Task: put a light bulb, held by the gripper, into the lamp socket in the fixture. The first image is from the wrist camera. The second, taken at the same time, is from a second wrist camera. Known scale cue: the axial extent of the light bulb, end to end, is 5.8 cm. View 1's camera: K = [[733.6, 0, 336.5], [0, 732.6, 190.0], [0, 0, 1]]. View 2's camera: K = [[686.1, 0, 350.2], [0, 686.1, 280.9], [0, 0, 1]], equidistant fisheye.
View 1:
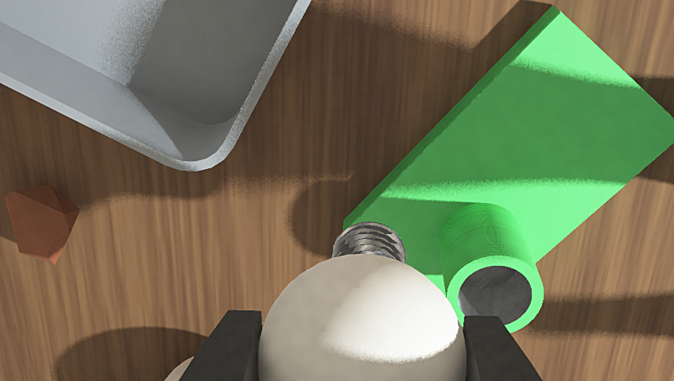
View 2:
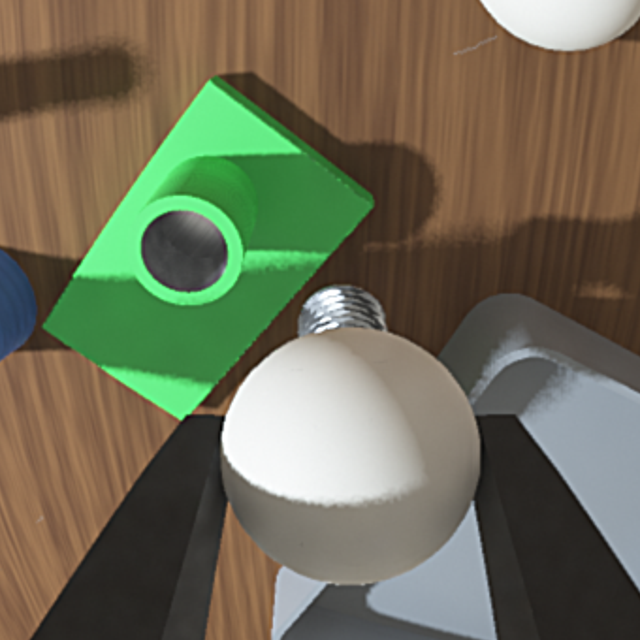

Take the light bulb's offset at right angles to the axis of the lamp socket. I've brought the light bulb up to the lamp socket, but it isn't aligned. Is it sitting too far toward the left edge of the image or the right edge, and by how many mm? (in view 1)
The left edge, 27.6 mm
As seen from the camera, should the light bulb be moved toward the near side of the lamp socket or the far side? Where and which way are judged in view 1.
far
